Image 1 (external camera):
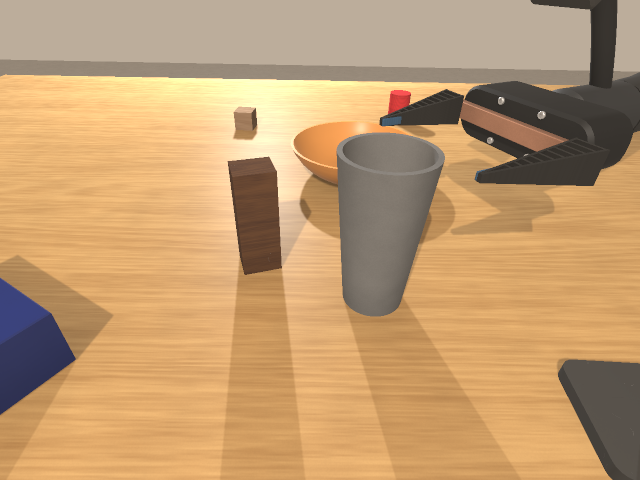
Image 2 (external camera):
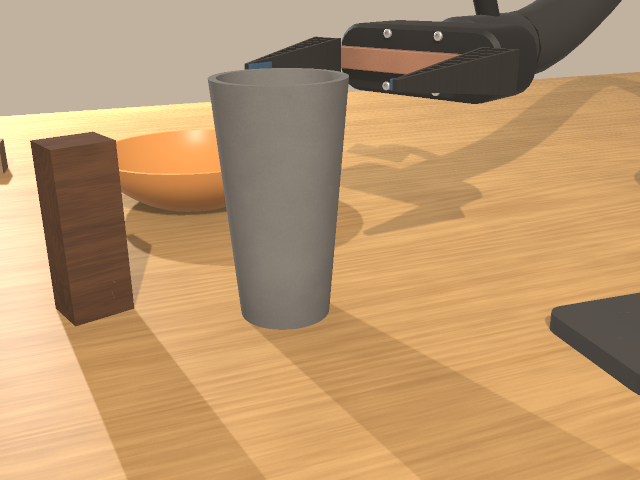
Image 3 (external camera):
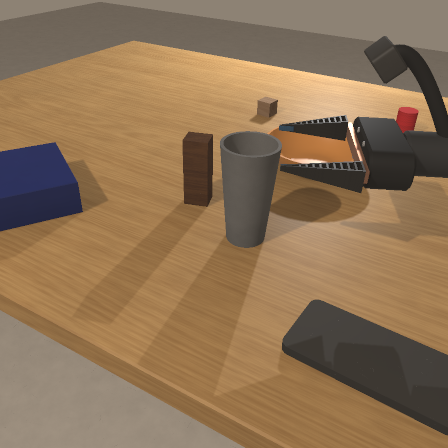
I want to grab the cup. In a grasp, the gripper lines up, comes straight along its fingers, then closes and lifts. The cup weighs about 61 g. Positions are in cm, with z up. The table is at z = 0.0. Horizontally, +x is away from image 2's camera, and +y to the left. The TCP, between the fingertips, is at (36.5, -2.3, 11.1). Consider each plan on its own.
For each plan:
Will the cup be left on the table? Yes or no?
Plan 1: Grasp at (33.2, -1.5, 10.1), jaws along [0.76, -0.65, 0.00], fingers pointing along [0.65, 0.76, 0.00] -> No
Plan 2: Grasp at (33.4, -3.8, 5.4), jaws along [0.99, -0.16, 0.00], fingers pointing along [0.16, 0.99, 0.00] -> Yes
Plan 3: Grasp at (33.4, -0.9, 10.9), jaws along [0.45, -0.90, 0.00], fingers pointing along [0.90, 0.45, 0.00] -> No
